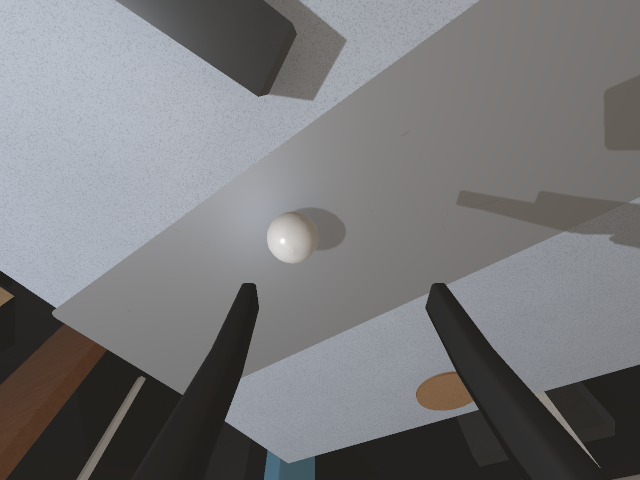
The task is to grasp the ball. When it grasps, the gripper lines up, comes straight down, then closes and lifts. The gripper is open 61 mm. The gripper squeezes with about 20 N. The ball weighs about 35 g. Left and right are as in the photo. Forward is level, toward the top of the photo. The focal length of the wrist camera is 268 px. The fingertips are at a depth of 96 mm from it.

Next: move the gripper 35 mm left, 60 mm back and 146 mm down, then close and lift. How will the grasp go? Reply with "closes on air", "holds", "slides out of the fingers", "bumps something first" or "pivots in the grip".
holds

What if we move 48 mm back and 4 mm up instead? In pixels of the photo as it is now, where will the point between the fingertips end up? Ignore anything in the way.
[339, 386]

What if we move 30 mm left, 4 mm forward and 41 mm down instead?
[275, 232]
